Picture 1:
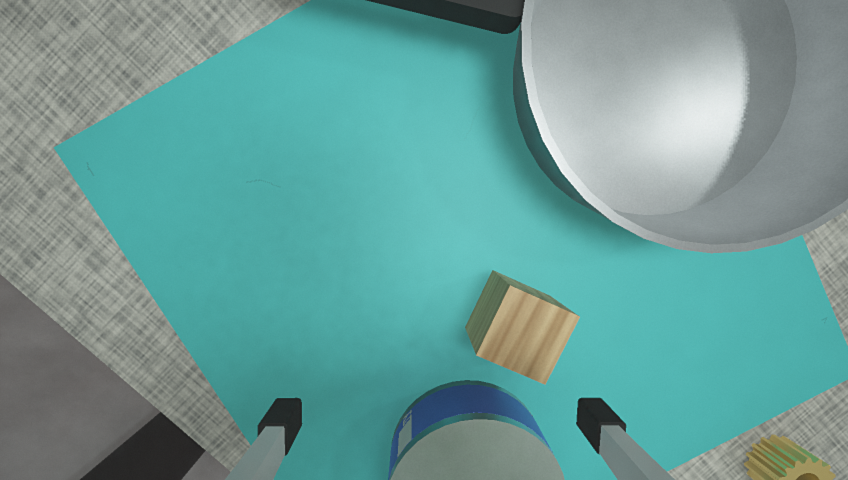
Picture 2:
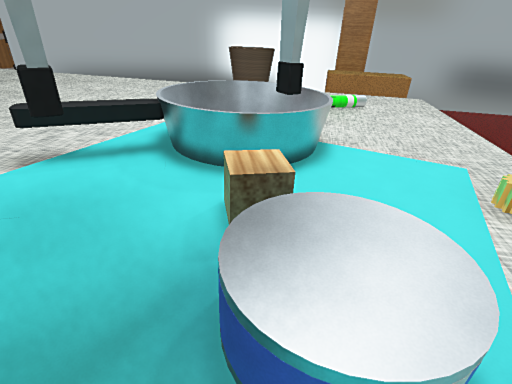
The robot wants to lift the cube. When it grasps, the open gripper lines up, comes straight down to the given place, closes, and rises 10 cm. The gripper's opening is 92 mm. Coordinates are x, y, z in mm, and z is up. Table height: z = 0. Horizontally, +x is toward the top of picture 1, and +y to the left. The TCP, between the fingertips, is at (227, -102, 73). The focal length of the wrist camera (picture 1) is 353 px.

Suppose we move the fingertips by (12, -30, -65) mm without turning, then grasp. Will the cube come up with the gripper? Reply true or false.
true
